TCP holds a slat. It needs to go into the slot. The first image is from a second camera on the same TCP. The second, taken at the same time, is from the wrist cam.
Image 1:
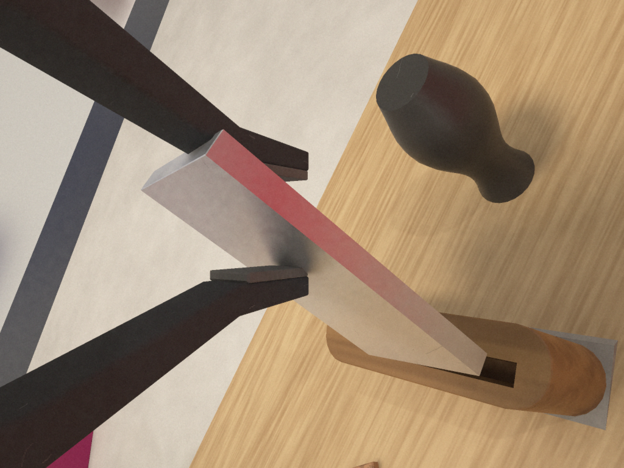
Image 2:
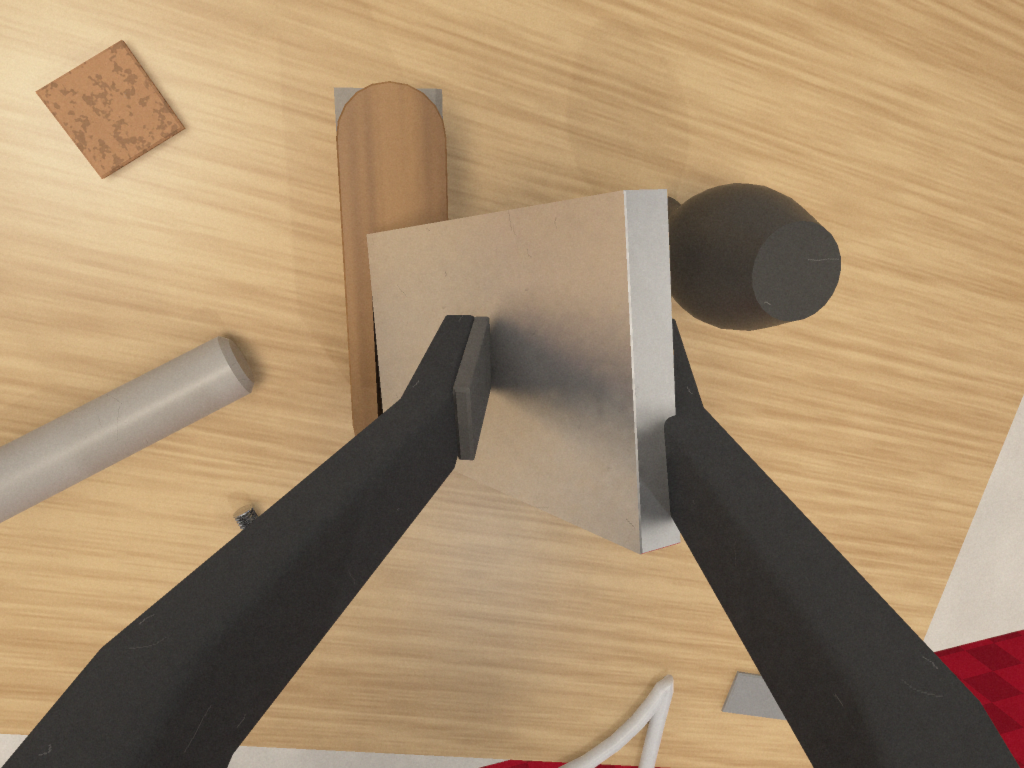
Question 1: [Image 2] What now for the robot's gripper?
Tilt the slat's tail end 19.4° to the left and 8.3° toward the bottom of the picture, pivoting on its tip. Move the slat 2 mm toward the bottom of the picture. Then slide it straight in.
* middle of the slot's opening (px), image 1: [445, 359]
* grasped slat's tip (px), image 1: [421, 354]
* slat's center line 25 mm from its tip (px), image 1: [368, 313]
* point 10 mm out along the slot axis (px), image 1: [427, 355]
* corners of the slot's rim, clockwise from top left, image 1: [391, 336], [517, 362], [513, 388], [387, 356]
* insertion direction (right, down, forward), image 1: [0.73, 0.27, 0.63]
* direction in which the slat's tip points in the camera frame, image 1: [0.70, 0.57, 0.42]
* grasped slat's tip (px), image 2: [390, 337]
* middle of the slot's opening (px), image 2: [389, 337]
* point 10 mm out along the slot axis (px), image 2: [390, 347]
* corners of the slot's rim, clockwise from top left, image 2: [369, 239], [400, 238], [408, 429], [378, 431]
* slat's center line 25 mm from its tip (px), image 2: [435, 343]
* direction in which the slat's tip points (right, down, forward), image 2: [-0.49, -0.10, 0.87]
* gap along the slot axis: 10 mm
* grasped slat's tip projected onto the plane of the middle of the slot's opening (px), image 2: [388, 328]
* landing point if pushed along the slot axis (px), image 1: [439, 358]

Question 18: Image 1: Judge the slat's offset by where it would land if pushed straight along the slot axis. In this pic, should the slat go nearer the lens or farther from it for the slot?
Nearer

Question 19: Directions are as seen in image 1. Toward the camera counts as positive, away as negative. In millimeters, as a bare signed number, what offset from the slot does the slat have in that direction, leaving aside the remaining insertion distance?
-2

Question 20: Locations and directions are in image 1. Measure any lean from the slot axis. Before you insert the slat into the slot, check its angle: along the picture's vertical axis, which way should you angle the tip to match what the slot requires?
Up
